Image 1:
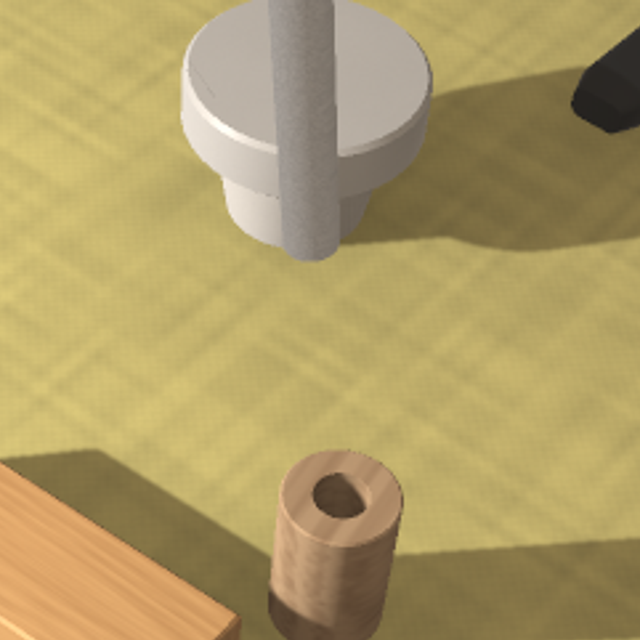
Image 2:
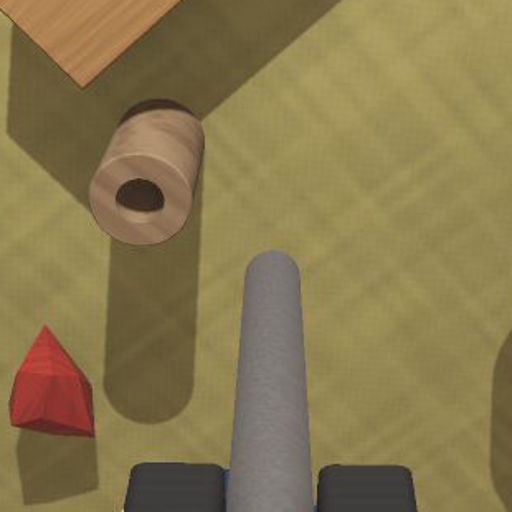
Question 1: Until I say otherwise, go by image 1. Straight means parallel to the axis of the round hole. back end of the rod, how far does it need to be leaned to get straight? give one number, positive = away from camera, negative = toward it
+2°
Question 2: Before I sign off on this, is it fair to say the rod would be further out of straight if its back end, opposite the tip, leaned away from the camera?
No
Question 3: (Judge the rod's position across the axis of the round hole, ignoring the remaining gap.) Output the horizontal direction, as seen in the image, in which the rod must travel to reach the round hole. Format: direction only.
right
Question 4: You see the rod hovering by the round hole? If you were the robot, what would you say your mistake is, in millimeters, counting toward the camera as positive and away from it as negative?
-23 mm
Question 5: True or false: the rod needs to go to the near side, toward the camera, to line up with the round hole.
True
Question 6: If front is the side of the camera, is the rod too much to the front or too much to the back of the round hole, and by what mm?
Too much to the back, 23 mm.
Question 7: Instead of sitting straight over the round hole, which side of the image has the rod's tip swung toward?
Right
